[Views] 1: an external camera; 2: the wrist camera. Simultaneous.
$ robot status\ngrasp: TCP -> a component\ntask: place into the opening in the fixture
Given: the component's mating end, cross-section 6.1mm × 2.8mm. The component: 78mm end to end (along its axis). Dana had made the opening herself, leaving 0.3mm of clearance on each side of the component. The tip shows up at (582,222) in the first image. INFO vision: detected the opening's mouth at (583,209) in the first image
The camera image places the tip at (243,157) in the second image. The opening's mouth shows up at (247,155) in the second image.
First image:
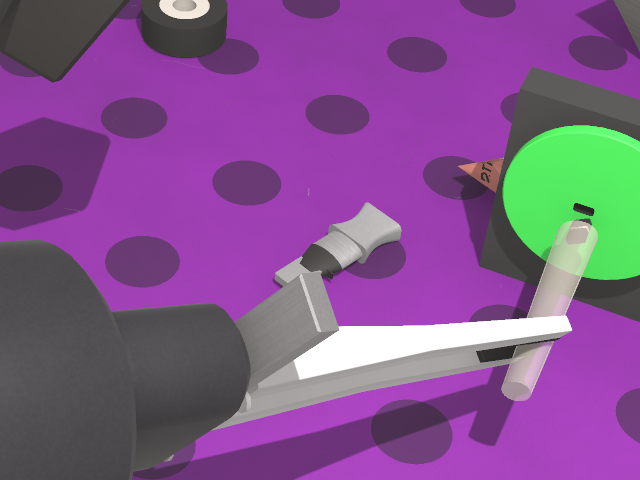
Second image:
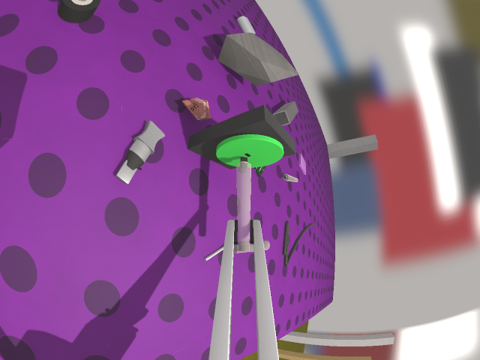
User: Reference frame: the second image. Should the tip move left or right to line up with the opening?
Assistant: Right

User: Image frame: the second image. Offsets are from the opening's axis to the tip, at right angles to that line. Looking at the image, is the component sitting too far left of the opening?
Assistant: Yes

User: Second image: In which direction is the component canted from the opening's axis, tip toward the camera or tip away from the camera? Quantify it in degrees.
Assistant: Toward, 1°

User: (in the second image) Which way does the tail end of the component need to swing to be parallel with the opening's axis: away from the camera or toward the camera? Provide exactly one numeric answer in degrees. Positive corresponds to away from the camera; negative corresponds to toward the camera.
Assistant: -1

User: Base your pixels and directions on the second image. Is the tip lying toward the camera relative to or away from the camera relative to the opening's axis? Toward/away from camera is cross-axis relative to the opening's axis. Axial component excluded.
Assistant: Away

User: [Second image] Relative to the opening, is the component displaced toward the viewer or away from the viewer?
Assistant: Away from the viewer

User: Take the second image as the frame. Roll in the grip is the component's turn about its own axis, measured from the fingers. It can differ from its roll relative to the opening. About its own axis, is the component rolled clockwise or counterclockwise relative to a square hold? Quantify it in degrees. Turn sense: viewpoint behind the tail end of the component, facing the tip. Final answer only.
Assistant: Clockwise, 25°

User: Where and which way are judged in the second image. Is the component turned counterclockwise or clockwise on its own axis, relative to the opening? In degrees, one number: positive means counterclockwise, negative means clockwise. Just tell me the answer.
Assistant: 31

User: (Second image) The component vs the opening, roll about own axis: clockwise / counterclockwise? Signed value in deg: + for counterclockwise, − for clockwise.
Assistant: 31
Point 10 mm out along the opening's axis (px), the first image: (575,228)
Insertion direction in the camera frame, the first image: [0.39, -0.60, 0.69]
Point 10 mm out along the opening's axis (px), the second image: (247,165)
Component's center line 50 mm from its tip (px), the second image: (243,215)
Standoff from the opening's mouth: 1.0 mm
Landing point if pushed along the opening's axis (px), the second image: (243,156)
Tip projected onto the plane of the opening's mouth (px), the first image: (583,220)

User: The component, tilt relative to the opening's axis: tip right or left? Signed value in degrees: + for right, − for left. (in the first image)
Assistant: -1
